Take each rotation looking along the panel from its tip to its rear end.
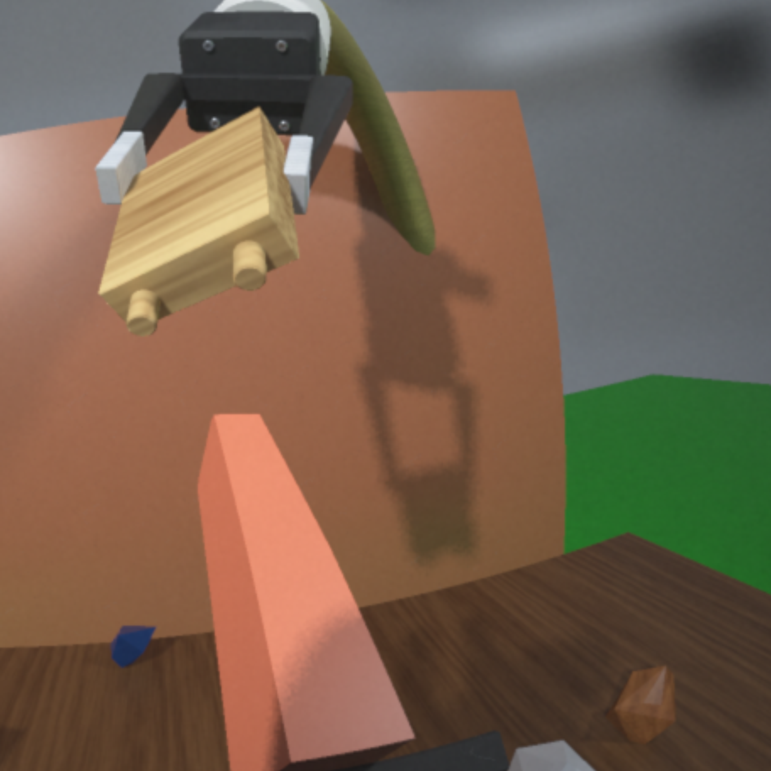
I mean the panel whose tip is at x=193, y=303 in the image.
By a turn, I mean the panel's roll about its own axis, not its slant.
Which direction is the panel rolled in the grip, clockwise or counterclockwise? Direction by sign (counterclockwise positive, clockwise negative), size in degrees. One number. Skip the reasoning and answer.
+27.5
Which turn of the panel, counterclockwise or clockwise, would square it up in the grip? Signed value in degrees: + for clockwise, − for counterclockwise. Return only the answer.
+27.5
